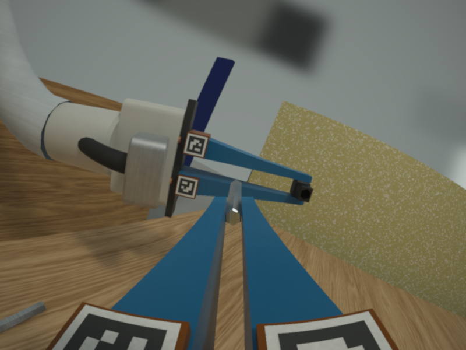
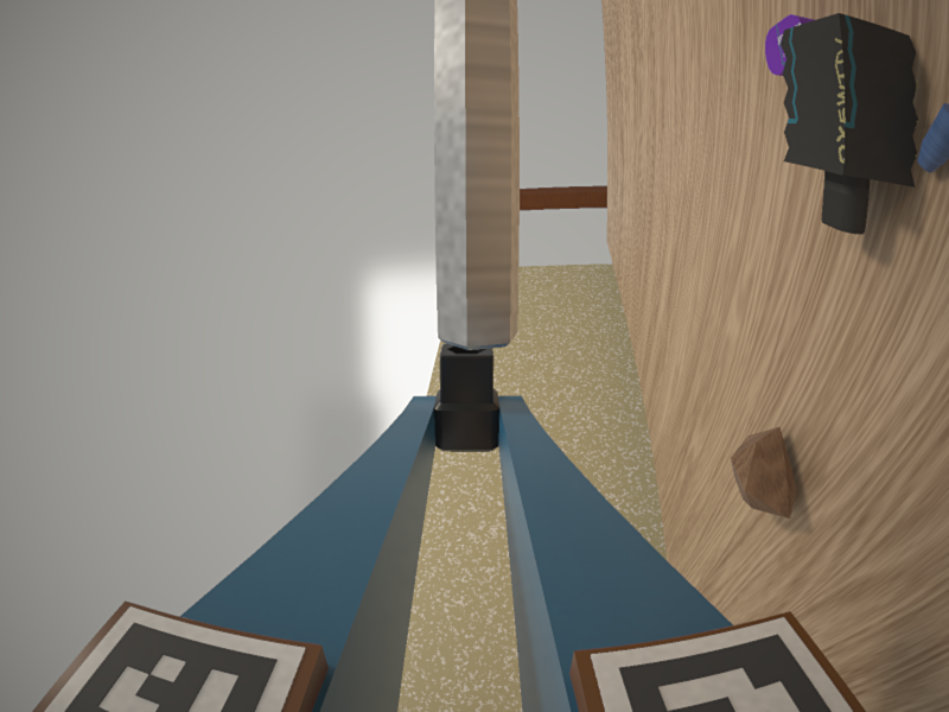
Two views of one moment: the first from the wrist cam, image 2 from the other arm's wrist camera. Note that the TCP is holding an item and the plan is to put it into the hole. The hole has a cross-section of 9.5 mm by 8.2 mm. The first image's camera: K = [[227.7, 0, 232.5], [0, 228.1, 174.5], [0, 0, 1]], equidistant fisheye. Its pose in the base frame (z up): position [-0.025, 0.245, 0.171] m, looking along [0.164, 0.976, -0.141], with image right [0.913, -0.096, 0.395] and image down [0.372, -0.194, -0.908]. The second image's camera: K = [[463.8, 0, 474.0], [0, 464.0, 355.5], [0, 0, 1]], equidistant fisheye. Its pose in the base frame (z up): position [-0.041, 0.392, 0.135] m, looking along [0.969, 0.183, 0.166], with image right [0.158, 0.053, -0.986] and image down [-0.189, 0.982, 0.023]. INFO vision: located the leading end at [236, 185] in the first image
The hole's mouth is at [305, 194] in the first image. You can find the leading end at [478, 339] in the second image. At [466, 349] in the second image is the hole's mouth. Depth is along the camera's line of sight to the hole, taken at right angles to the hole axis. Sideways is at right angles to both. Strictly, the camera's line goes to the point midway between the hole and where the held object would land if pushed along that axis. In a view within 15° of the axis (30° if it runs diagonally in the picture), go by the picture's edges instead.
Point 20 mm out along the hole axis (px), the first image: [312, 202]
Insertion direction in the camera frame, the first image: [0.02, -0.22, 0.98]
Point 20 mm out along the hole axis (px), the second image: [466, 263]
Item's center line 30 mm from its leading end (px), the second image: [477, 50]
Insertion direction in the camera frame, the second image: [0.00, 0.96, 0.29]
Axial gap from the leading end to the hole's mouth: 0.017 m
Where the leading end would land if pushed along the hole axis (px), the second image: [478, 483]
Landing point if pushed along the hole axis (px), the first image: [236, 179]
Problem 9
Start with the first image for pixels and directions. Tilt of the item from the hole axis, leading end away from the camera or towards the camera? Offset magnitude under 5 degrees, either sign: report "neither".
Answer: neither
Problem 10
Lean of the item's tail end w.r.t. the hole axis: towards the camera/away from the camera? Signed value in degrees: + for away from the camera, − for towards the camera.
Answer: -1
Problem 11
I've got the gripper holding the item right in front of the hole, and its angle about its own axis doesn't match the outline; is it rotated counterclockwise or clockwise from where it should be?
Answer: It's rotated 15° counterclockwise from where it should be.
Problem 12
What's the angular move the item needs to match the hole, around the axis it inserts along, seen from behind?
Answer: 15 degrees clockwise
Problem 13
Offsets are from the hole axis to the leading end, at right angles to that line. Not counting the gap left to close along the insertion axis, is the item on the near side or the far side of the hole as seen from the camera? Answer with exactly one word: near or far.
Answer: near
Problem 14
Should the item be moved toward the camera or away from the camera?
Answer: away from the camera
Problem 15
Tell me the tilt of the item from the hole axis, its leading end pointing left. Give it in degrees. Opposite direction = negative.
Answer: -1
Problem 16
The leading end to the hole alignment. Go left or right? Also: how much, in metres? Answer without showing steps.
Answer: Right, 0.043 m
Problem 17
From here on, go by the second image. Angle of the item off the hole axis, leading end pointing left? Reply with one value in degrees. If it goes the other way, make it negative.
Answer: 0
